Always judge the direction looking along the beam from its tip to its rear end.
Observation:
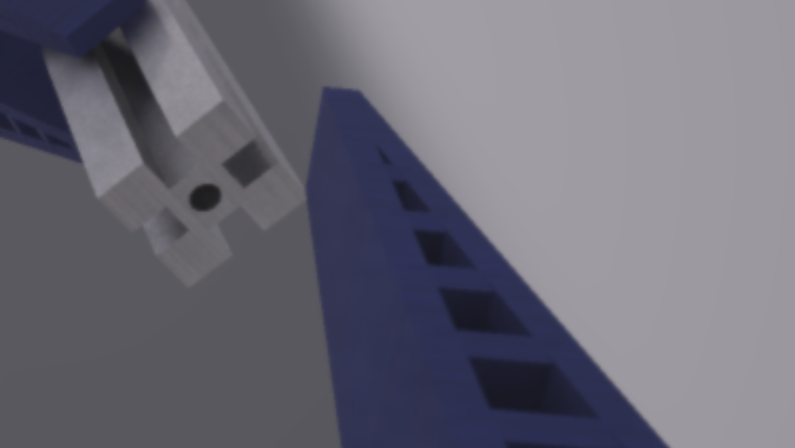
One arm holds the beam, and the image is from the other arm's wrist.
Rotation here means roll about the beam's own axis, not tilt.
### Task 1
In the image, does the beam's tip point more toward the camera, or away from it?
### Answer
toward
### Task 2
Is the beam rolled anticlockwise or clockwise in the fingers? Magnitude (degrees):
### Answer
anticlockwise, 10.8 deg
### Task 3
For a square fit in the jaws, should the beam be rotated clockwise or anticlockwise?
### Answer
clockwise
